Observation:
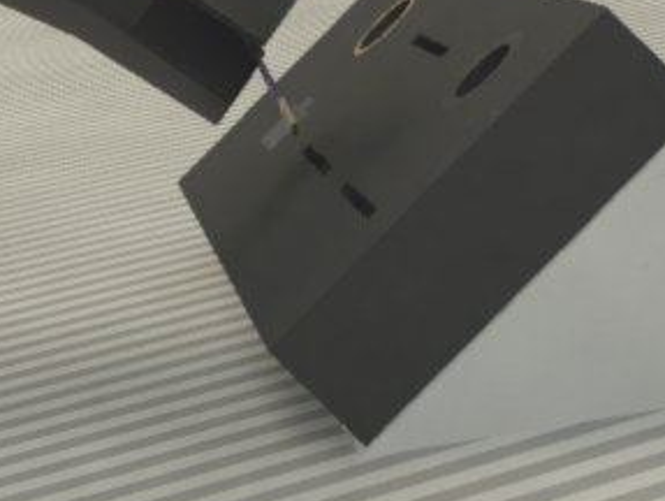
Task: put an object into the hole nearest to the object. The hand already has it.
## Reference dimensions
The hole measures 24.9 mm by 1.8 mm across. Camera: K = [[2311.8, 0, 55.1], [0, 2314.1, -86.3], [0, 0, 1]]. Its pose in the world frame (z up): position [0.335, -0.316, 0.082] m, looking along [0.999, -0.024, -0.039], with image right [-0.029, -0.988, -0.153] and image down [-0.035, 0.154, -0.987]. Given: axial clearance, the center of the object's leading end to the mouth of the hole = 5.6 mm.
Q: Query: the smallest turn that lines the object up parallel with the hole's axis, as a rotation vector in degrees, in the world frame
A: [-18, -12, 9]
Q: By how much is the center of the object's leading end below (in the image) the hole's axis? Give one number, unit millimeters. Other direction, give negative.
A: -1
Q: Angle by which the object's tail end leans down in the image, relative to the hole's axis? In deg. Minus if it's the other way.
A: -17
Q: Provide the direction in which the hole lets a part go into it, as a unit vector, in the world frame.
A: [0.00, -0.60, -0.80]
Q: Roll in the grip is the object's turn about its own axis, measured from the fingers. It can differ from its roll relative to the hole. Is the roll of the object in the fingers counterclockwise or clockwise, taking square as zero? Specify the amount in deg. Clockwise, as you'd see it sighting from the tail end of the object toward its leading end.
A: Clockwise, 25°
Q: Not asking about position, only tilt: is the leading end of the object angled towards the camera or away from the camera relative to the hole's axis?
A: Towards
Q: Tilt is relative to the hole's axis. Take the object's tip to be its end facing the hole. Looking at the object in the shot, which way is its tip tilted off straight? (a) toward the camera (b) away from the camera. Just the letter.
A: a
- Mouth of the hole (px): x=315, y=159
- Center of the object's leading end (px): x=295, y=129
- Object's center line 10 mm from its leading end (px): x=263, y=70
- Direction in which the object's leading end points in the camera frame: [0.45, 0.87, -0.20]
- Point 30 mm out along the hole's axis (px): x=172, y=17
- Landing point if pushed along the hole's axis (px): x=321, y=156
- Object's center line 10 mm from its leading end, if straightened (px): x=247, y=82
